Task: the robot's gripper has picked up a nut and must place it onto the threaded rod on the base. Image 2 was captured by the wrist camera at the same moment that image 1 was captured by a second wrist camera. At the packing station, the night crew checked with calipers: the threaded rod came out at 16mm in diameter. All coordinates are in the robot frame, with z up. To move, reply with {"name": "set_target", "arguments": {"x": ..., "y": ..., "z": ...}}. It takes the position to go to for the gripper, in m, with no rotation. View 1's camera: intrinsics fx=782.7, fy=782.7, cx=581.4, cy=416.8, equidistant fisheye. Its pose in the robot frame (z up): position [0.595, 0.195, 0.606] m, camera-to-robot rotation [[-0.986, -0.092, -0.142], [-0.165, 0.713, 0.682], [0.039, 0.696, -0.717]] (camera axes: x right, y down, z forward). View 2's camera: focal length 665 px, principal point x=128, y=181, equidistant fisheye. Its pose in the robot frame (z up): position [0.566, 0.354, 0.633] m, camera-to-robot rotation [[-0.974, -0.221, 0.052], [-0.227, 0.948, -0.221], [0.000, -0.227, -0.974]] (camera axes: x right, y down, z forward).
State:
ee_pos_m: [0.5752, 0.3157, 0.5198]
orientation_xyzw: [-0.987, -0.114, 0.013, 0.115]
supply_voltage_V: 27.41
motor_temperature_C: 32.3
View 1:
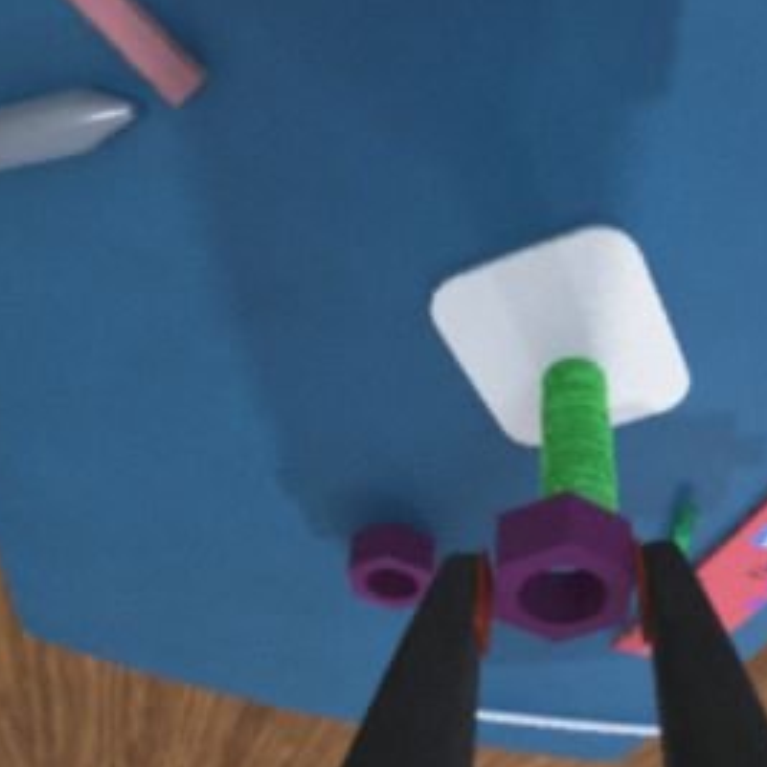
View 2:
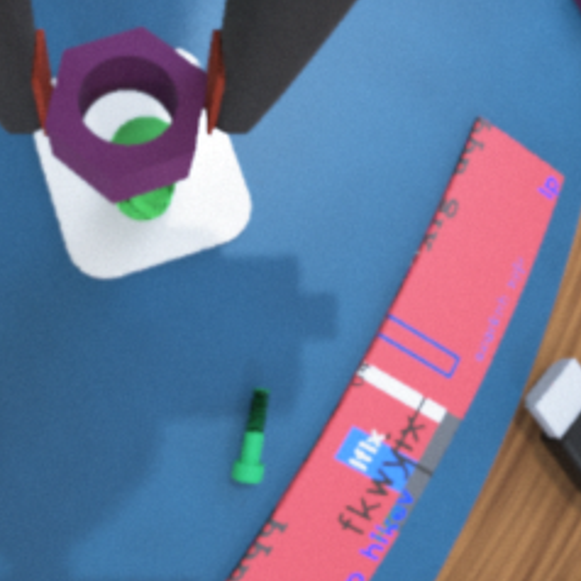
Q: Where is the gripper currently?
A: [0.5752, 0.3157, 0.5198]
